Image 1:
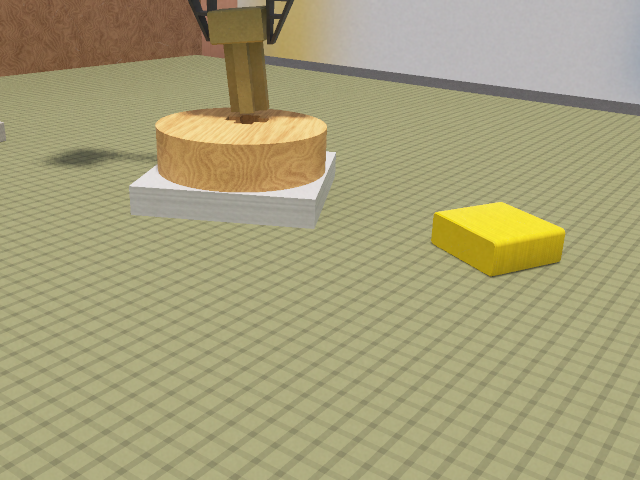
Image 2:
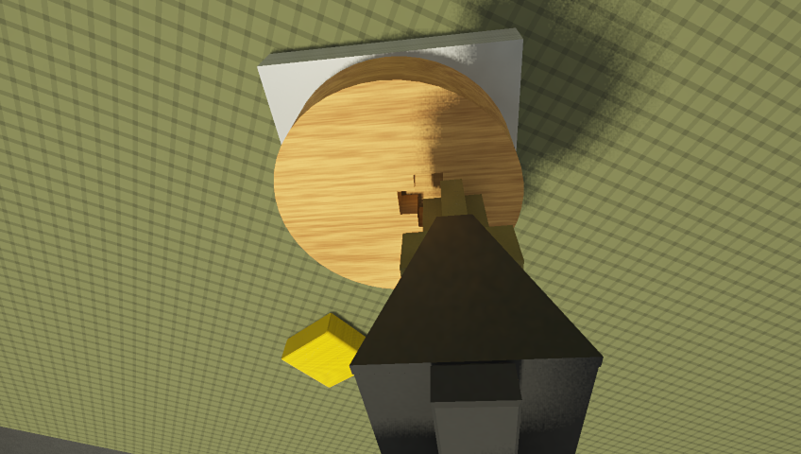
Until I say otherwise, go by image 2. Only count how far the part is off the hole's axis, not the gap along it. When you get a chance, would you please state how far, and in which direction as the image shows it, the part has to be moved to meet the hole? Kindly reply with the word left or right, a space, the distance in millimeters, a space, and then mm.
left 9.9 mm
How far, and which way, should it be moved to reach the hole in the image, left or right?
9.9 mm left
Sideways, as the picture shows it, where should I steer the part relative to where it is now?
Further left
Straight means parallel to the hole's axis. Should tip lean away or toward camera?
toward
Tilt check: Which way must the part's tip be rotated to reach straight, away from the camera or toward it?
The tip must be rotated 6° toward the camera.
